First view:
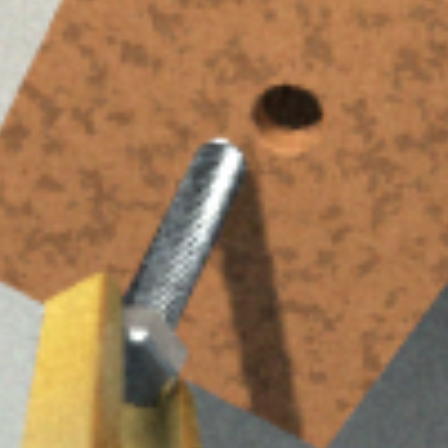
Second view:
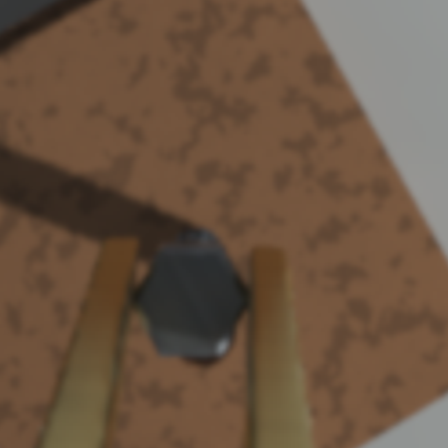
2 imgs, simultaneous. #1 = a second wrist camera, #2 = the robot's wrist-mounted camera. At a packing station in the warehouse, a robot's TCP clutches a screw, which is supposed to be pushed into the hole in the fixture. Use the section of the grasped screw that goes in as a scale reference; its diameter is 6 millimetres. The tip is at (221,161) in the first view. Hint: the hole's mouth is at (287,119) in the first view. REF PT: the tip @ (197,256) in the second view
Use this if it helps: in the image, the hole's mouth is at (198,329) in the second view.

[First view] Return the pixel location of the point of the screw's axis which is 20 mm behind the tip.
(169,270)
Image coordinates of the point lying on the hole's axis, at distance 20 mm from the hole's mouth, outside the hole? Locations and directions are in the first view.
(259,210)
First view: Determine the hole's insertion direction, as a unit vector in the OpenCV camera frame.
[0.21, -0.56, 0.80]
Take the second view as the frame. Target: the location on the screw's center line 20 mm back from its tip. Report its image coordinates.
(194,279)
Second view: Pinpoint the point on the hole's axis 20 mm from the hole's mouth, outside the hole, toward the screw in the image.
(202,390)
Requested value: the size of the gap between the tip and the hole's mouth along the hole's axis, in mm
1.7
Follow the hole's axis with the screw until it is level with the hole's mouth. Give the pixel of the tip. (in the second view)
(197,252)
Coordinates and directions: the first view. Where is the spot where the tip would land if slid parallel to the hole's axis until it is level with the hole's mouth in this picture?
(224,154)
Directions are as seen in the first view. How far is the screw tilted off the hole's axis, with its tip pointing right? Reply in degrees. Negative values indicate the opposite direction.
3
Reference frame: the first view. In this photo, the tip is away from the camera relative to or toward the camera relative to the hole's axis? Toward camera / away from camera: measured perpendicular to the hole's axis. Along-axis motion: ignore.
away
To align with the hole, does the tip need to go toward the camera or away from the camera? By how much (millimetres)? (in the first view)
6.3 mm toward
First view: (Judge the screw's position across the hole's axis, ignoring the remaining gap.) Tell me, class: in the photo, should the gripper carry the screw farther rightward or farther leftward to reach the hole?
It should carry it farther rightward.
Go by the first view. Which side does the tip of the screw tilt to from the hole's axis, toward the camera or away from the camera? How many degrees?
8 degrees toward
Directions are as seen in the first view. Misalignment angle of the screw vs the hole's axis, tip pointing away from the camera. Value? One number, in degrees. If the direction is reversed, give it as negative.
-8
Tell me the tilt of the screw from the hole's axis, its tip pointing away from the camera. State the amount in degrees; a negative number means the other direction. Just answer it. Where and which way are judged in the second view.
8
